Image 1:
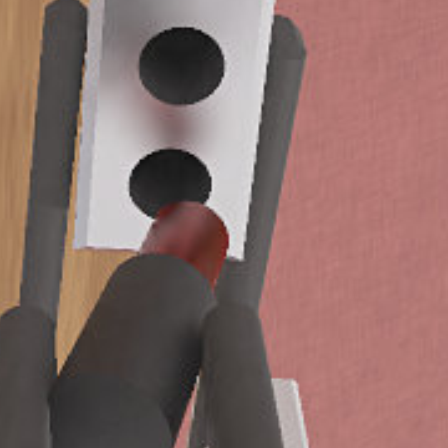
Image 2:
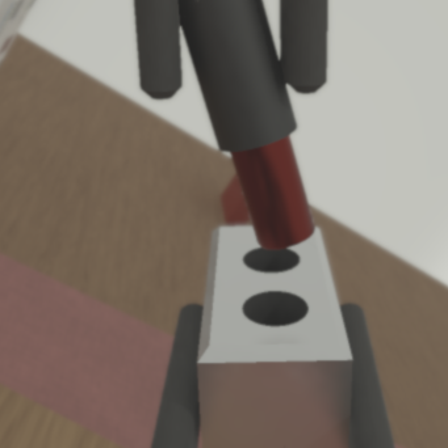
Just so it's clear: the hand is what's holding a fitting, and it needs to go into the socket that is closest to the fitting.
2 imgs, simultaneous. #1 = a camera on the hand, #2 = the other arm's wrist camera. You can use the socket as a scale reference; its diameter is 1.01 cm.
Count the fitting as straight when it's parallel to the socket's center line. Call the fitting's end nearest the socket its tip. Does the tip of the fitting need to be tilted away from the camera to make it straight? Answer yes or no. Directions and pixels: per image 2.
yes

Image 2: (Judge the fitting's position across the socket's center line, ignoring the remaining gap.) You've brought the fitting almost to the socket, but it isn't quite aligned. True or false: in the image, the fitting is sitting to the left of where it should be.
False

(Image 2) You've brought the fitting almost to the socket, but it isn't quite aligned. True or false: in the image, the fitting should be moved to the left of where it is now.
True

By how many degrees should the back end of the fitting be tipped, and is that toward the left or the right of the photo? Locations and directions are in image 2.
15°, toward the right.

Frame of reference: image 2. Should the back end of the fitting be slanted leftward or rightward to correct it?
It should be slanted rightward.
